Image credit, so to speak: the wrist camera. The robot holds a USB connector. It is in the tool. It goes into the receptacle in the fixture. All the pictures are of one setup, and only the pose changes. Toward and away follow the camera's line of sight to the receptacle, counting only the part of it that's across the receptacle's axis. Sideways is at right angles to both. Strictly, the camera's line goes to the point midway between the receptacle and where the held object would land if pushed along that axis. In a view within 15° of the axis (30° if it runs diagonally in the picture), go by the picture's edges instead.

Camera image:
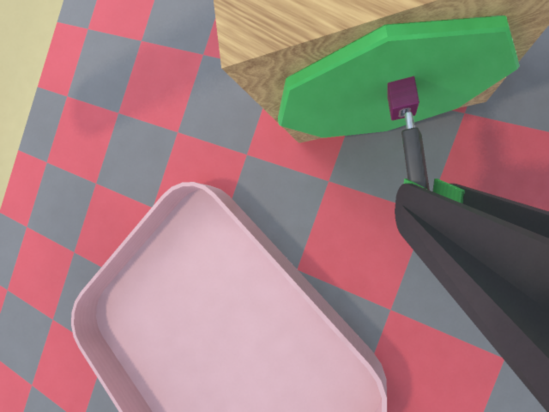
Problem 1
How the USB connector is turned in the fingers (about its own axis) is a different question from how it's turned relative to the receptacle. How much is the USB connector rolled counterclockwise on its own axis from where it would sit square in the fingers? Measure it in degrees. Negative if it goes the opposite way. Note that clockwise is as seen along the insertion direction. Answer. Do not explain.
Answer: 31
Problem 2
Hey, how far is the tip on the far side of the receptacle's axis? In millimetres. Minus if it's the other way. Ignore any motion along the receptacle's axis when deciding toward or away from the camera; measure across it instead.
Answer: -1
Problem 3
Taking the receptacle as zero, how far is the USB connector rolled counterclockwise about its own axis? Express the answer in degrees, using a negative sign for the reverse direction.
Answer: 12
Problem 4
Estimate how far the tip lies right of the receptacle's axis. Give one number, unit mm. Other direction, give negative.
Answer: 1

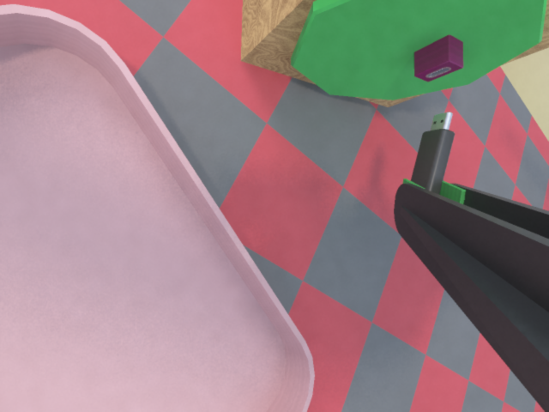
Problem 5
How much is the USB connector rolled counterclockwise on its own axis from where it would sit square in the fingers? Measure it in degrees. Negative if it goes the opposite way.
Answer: -16
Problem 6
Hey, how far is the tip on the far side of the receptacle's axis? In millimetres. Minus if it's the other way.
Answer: -8
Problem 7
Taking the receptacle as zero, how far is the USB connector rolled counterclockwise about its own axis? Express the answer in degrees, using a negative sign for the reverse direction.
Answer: 15
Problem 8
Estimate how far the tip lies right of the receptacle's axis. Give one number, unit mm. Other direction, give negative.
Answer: 2

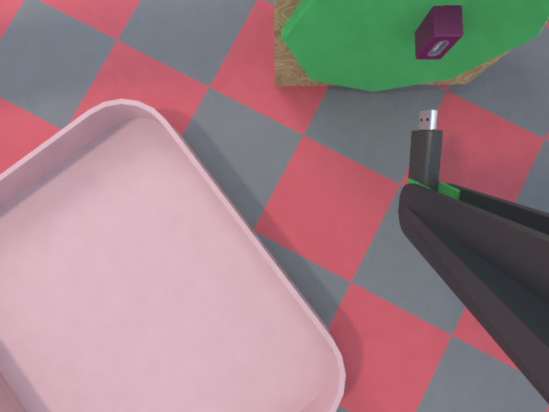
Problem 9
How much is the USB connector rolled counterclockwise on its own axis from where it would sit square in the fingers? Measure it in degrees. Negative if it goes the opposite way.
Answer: -10
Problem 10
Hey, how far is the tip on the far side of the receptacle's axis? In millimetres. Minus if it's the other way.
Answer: 1
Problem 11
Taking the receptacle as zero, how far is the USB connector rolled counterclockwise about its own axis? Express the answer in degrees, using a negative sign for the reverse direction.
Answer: -10
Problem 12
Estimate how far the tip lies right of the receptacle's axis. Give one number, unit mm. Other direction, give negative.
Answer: -4

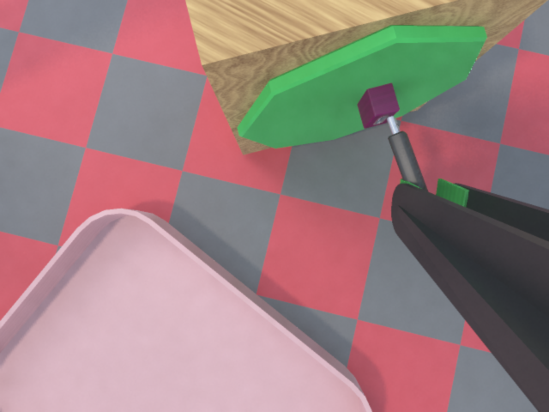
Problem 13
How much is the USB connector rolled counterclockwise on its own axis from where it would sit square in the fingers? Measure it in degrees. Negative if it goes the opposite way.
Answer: 30
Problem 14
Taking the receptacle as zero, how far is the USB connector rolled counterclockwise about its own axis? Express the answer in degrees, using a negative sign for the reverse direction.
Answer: 30
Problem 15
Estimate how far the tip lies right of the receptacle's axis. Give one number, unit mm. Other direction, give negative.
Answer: 4
